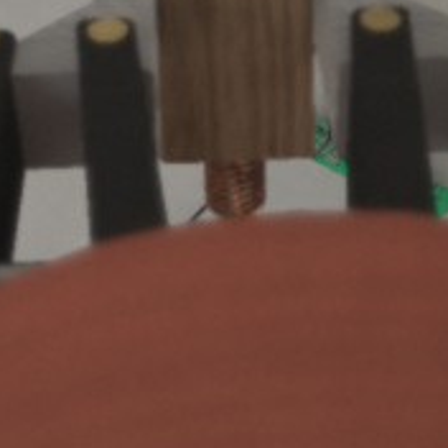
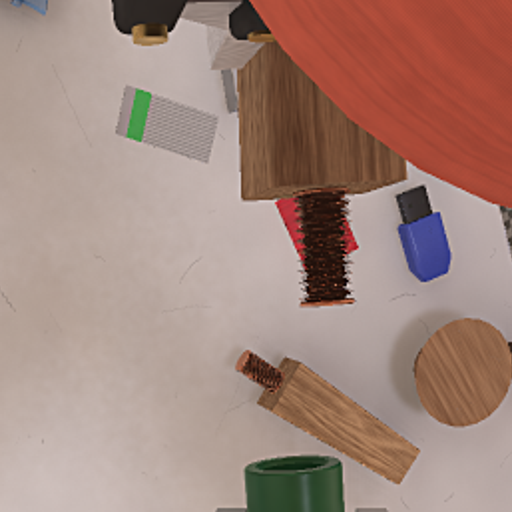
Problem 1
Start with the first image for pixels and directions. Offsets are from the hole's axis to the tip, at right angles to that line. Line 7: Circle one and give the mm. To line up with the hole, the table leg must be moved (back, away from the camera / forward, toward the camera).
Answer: Forward, toward the camera, 4.9 mm
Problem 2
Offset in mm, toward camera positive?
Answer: -4.9 mm
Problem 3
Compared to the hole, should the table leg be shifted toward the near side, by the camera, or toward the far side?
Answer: Toward the near side, 4.9 mm.
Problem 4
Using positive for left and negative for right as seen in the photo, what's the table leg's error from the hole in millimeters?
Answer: -9.4 mm
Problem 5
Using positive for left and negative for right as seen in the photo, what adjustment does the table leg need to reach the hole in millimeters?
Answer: +9.4 mm
